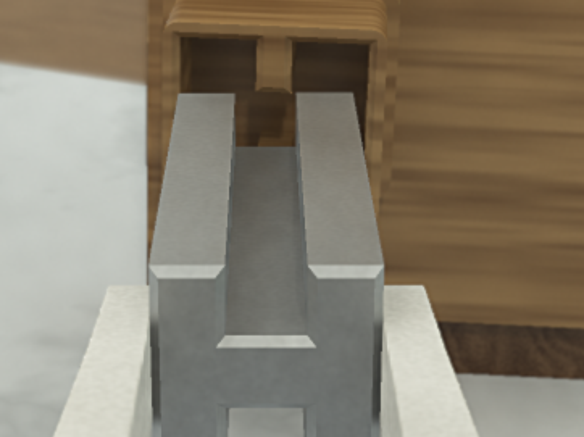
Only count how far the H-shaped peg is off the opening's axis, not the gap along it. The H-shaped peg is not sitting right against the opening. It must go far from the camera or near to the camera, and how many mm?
Near to the camera, by 2.2 mm.

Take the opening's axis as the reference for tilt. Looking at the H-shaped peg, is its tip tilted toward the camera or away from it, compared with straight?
away

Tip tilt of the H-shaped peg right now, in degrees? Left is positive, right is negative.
+3°

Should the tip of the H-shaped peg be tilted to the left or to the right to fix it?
The tip should be tilted to the right.

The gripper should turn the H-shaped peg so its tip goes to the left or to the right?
So the tip goes to the right.
